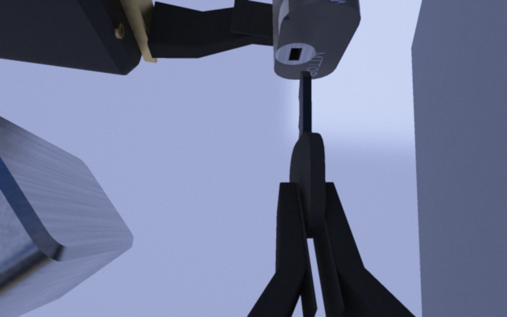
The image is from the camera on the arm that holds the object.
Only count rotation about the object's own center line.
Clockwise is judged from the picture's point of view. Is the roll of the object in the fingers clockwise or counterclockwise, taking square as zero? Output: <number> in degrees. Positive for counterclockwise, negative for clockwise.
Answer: -3
